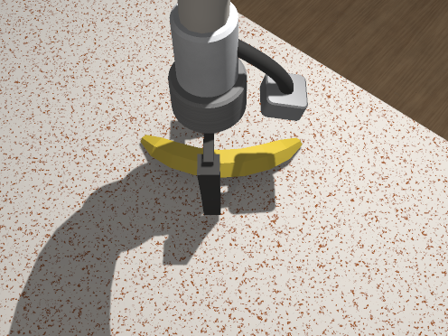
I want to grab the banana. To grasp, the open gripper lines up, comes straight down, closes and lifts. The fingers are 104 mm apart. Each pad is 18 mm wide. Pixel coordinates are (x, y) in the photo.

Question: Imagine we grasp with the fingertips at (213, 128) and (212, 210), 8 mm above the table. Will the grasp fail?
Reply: No
